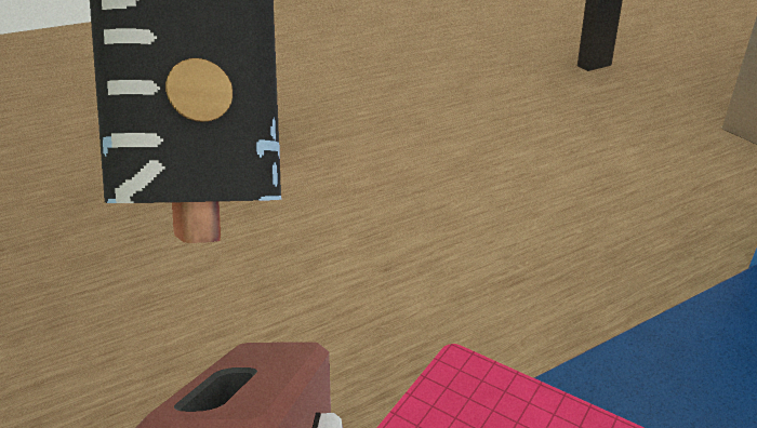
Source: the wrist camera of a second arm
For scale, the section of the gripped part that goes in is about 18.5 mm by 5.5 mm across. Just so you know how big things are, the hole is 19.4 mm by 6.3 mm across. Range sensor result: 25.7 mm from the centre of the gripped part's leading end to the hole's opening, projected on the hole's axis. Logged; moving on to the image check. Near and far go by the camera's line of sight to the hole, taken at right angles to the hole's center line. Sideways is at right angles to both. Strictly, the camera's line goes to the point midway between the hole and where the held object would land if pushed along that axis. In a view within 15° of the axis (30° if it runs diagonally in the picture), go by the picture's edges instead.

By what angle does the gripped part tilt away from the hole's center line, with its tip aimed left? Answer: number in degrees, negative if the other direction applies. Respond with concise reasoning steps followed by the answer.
Tip at [196, 238]
30 mm back along its center line: [185, 52]
If it were straight, that would be at [185, 52]
The difference has a component of 0.0 px right
At about 6.86 px/mm, that's 0.0 / 6.86 = 0.0 mm
Its back end leans asin(0.0 / 30) = 0° that way
Answer: 0
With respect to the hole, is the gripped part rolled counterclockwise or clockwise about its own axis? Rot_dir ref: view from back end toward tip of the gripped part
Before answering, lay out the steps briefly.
Across its tip, its midline runs from [179, 239] to [213, 237]
Matched to the hole, that would run from [180, 238] to [211, 237]
So it's rolled about 31° counterclockwise
Answer: counterclockwise
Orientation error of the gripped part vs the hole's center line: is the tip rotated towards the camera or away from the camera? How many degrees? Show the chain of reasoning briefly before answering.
Tip at [196, 238]
30 mm back along its center line: [185, 52]
If it were straight, that would be at [185, 52]
The difference has a component of 0.0 px away from the camera
At about 1.35 px/mm, that's 0.0 / 1.35 = 0.0 mm
Its back end leans asin(0.0 / 30) = 0° that way
Answer: 0°
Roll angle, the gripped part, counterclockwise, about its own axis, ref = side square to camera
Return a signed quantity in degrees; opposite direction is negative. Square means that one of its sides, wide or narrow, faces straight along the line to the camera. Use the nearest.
7
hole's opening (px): [219, 387]
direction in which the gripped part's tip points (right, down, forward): [0.01, 0.99, 0.11]
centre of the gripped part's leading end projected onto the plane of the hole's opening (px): [204, 387]
